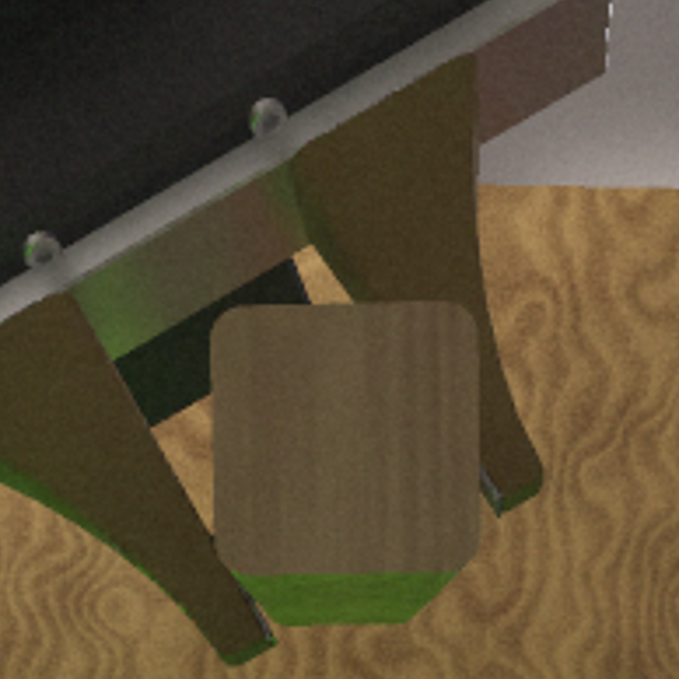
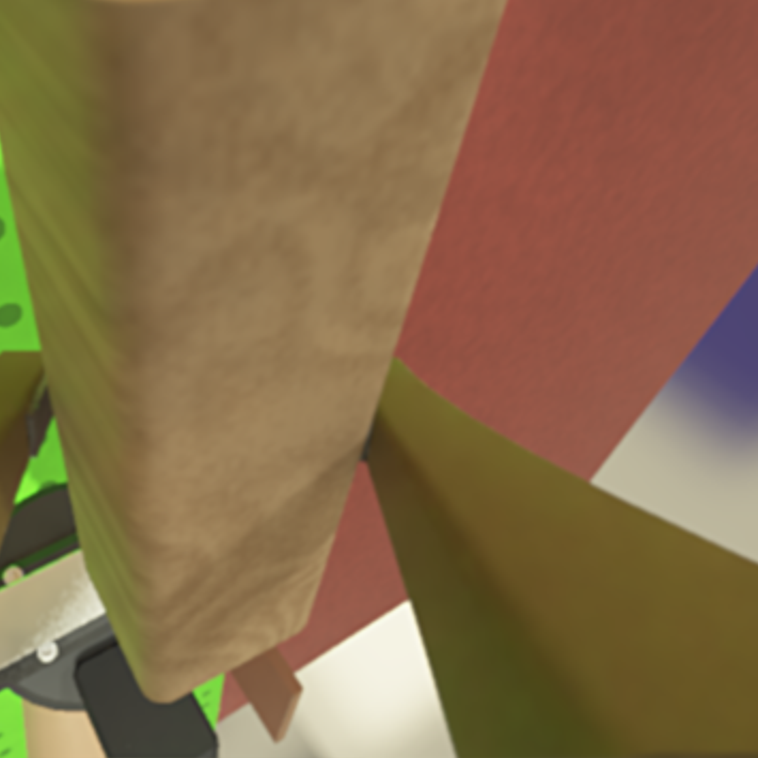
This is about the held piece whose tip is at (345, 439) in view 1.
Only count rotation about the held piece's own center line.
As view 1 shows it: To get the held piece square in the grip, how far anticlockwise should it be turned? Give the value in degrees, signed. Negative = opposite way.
29

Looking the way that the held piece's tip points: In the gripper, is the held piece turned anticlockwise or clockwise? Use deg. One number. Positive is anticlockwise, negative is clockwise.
29

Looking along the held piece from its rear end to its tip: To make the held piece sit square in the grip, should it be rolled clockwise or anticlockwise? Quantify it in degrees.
Clockwise, 29°
